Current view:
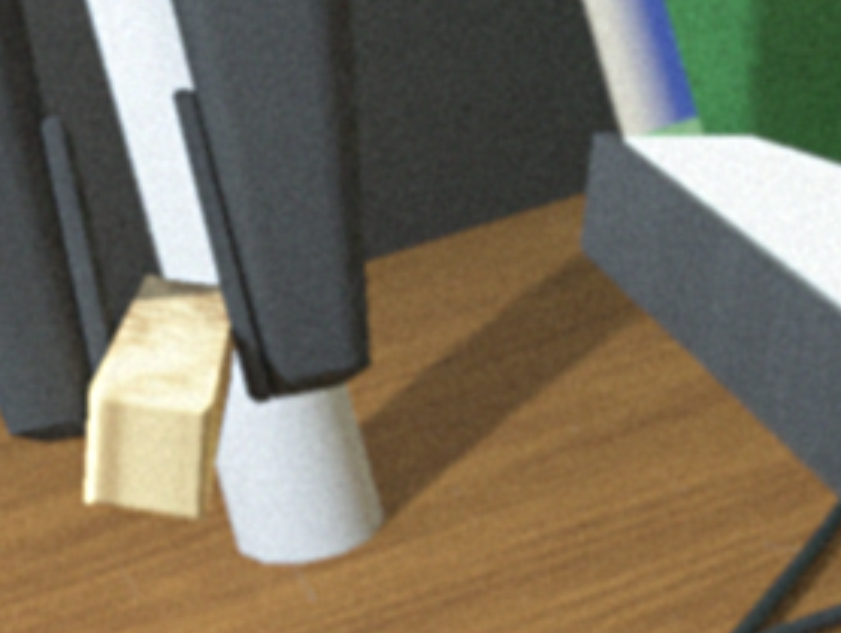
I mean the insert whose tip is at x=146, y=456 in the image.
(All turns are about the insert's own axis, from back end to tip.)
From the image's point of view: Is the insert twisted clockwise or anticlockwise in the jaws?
Clockwise
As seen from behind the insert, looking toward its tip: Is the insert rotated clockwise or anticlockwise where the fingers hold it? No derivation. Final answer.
Anticlockwise
